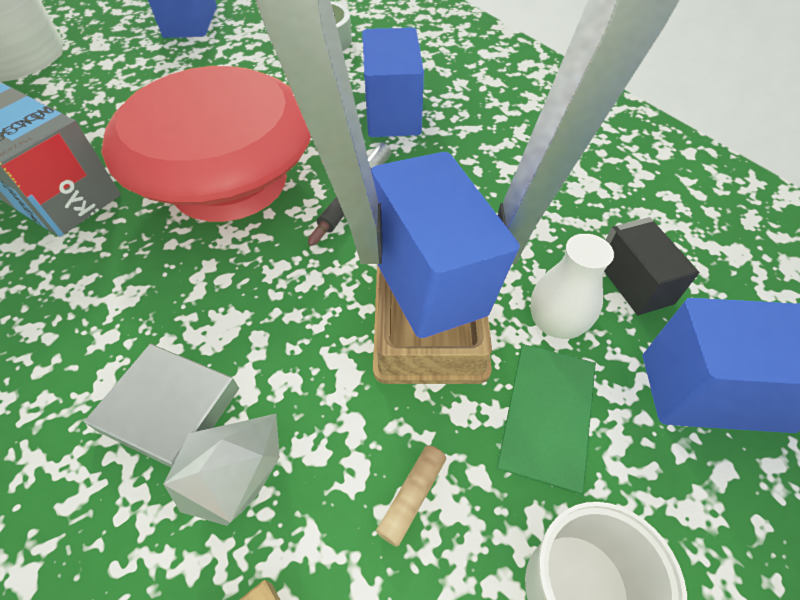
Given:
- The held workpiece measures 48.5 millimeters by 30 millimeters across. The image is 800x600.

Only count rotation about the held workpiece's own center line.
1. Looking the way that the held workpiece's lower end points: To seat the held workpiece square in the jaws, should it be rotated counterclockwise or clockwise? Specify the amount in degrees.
Clockwise, 25 degrees

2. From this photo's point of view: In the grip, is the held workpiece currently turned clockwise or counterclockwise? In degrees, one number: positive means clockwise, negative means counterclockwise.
-25
